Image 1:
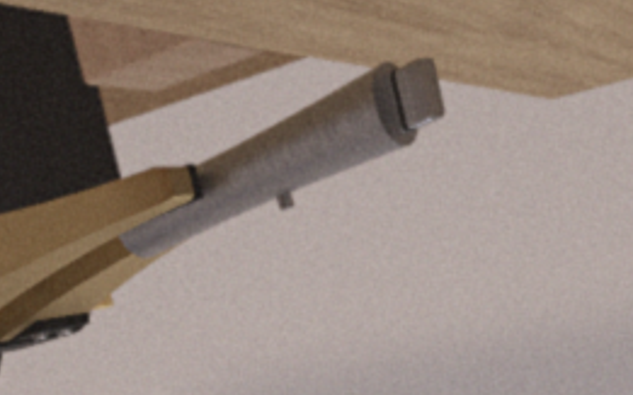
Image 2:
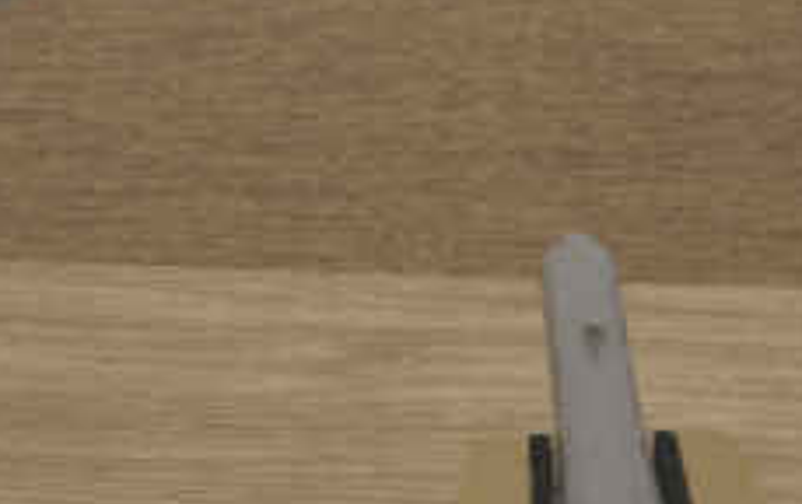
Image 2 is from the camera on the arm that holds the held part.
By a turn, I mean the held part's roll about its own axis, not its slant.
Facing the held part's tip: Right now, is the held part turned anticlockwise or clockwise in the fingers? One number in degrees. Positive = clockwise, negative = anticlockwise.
-4
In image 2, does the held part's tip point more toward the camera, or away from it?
Away
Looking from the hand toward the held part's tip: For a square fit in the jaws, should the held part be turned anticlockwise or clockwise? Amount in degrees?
Anticlockwise, 4°
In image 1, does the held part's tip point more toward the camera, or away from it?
Toward
